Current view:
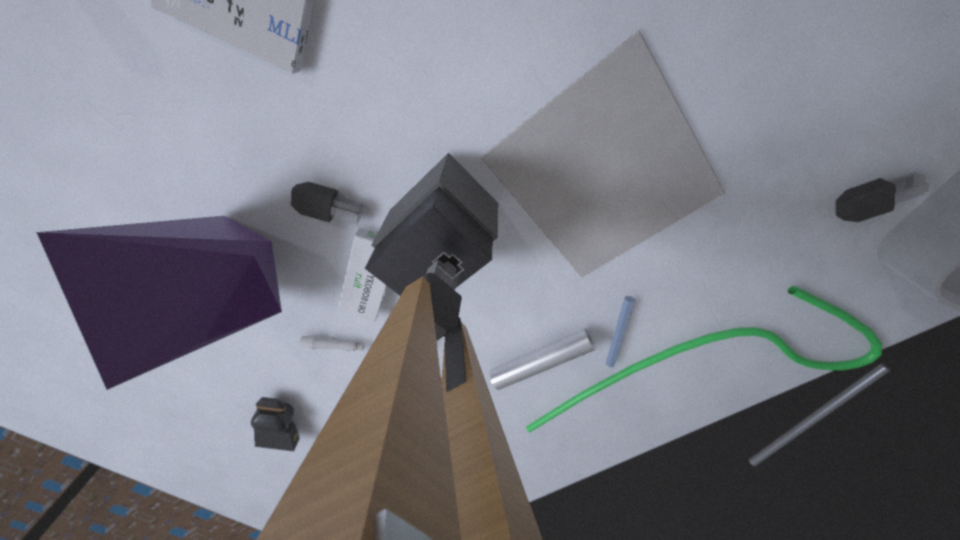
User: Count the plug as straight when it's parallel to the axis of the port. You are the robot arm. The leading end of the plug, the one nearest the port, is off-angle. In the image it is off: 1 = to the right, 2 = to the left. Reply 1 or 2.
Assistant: 1
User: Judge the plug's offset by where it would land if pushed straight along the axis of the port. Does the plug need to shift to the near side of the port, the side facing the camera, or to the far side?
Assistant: far
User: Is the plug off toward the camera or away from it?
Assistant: toward
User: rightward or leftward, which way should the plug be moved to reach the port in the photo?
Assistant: rightward
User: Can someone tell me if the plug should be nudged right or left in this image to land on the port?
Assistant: It should be nudged right.
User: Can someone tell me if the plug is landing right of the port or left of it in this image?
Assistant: It's landing left of it.
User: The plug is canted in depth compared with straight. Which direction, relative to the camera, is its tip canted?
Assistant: Away from the camera
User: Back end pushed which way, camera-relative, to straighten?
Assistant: Away from the camera.
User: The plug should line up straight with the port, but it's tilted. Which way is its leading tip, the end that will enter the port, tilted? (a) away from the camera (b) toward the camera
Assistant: a
